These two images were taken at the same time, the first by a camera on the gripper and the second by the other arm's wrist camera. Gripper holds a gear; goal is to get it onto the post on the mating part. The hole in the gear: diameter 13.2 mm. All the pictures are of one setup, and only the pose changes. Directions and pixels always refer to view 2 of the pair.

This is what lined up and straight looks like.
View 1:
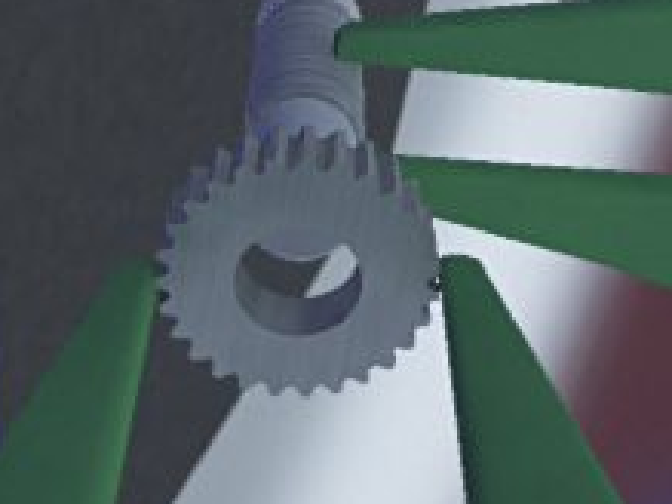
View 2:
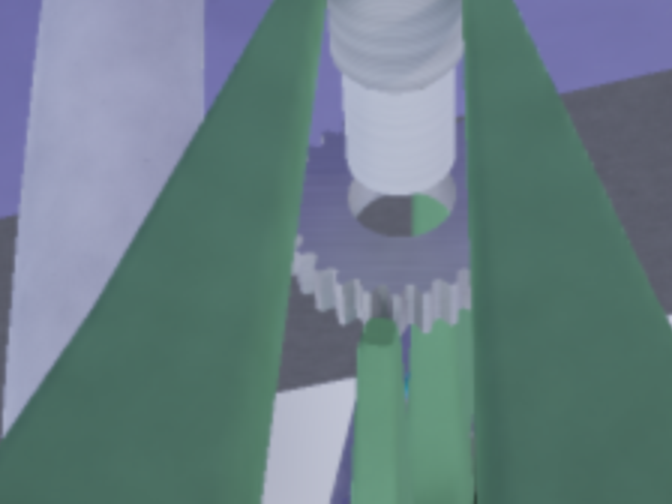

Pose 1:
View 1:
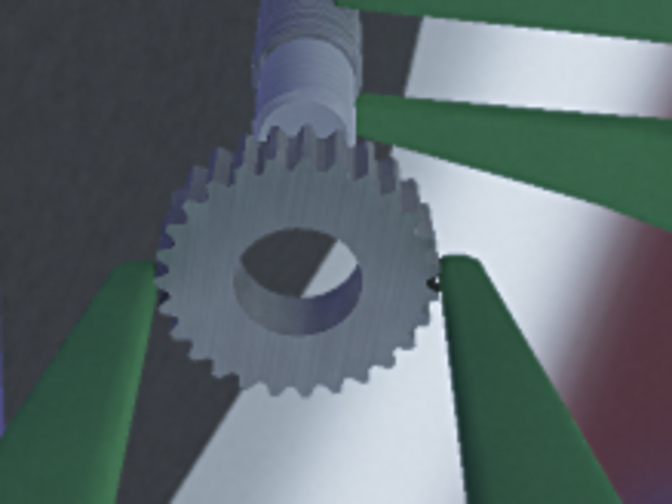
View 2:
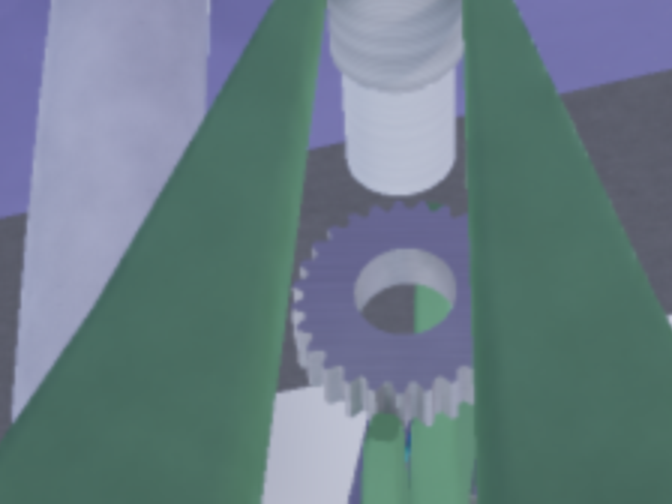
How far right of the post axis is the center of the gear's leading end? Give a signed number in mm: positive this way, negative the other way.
0
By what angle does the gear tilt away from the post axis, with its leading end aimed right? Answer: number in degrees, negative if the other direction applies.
0
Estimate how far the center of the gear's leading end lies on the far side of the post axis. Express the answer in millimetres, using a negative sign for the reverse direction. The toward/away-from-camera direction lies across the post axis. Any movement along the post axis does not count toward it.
0
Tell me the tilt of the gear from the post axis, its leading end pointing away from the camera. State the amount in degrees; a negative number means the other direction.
0

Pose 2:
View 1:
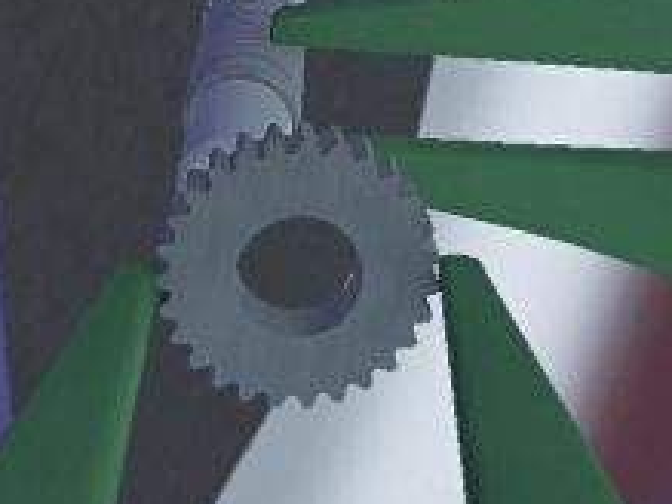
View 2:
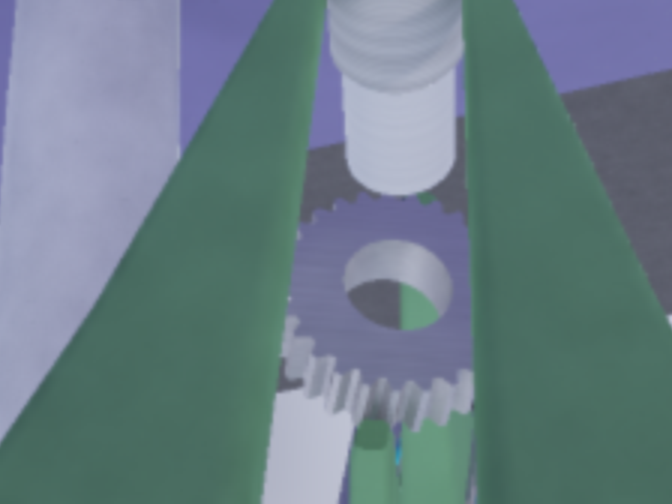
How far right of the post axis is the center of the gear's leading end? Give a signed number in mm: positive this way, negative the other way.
-1
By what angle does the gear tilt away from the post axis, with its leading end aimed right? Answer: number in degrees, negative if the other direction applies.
+11
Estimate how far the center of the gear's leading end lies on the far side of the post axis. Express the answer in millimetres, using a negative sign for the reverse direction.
-8
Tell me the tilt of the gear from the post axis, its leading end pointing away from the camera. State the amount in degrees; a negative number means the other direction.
+2

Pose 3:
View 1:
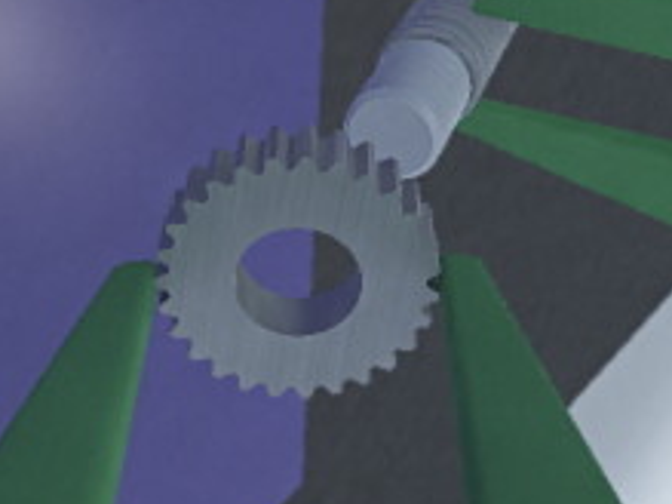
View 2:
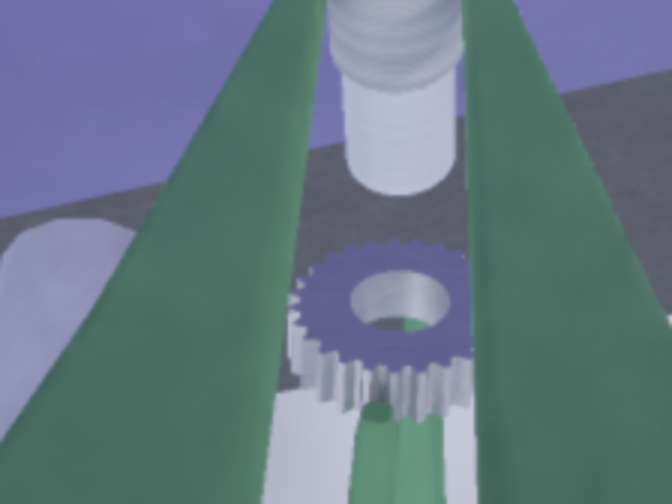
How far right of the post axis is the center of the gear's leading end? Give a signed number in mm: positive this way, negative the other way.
-1
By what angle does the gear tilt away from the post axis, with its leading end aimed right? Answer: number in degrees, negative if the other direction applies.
+4
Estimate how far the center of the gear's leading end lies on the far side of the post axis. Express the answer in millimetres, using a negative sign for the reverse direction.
+2
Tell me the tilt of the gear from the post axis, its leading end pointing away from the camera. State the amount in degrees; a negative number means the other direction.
+18
